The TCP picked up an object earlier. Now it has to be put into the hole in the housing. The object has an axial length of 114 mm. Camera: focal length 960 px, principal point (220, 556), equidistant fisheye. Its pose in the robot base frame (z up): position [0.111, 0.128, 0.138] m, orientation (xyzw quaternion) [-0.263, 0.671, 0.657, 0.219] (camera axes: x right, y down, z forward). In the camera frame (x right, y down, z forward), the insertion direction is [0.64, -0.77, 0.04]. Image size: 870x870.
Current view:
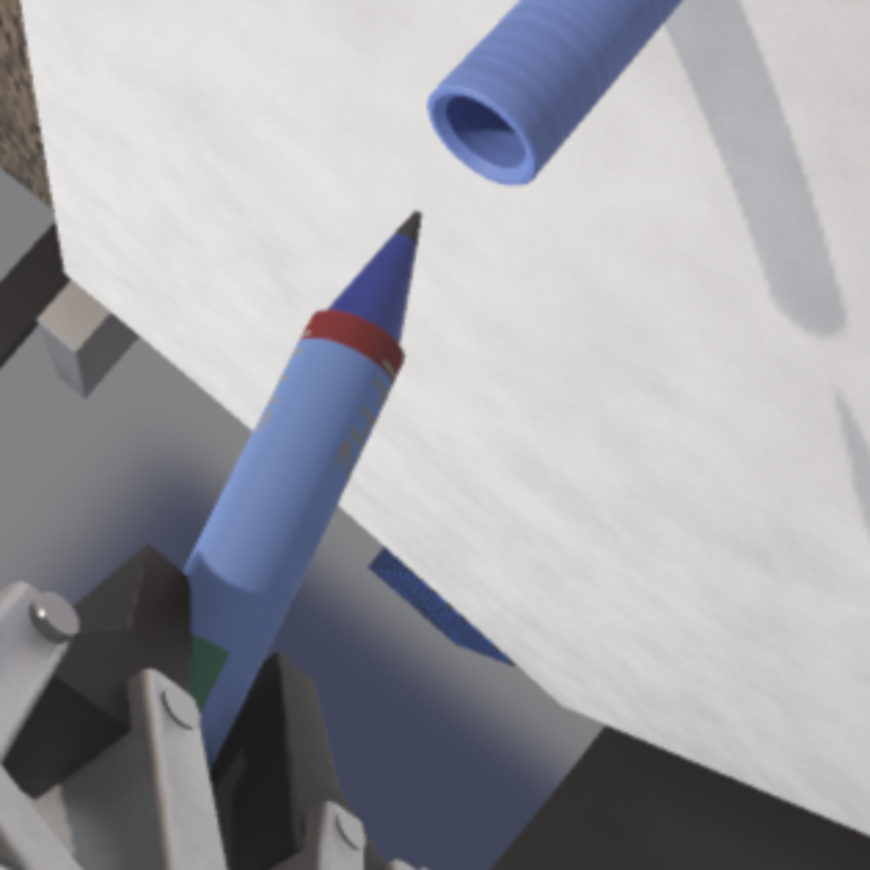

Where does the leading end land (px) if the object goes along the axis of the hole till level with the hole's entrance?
(485, 136)

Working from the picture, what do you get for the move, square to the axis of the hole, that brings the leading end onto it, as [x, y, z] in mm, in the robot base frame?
[0.4, 1.3, 0.0]

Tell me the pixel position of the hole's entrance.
(480, 138)

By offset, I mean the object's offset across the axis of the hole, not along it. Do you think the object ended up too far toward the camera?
Yes

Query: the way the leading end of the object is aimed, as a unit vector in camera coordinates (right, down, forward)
[0.44, -0.89, 0.13]

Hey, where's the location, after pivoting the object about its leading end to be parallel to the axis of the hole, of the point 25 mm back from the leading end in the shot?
(307, 340)

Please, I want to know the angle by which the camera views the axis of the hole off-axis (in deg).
59

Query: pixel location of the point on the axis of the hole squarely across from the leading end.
(413, 214)

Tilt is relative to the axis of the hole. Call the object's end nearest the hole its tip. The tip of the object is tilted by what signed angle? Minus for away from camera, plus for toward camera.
-7°

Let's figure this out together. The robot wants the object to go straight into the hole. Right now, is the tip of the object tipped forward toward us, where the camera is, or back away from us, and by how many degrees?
Back away from us, 7 degrees.

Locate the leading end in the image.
(417, 213)

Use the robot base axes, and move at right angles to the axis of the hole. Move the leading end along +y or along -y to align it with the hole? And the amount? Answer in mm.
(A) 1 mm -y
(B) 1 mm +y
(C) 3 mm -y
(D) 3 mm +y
B

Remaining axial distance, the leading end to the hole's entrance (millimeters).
17 mm

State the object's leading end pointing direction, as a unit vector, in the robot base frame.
[0.23, 0.11, -0.97]

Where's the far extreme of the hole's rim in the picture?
(464, 155)

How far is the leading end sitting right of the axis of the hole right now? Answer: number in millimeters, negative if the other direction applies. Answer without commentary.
0

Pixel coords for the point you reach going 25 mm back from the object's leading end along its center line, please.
(347, 360)

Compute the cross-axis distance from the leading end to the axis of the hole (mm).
1
